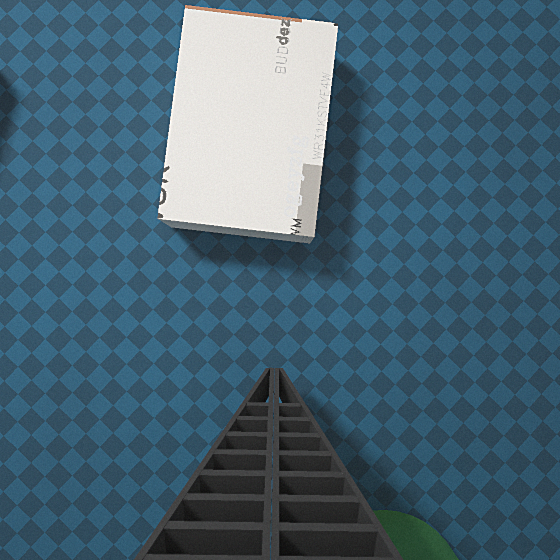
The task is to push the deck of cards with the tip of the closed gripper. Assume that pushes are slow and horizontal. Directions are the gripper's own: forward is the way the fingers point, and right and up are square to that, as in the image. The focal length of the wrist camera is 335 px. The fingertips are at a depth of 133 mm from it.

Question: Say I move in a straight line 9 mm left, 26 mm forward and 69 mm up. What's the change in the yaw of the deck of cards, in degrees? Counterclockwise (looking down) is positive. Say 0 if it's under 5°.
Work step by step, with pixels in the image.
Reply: The push goes from [274, 381] to [255, 196].
In the image, it goes mostly up.
The center of mass is at [250, 130].
The push's line passes through the center of mass.
Pushing up, through the center of mass, slides it with almost no turn.
Answer: 0

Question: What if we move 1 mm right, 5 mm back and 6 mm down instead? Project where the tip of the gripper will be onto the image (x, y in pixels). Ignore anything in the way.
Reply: [275, 403]

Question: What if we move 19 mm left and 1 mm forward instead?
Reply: [225, 379]

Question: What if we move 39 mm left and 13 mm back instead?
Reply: [163, 401]

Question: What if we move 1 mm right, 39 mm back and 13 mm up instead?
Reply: [277, 429]
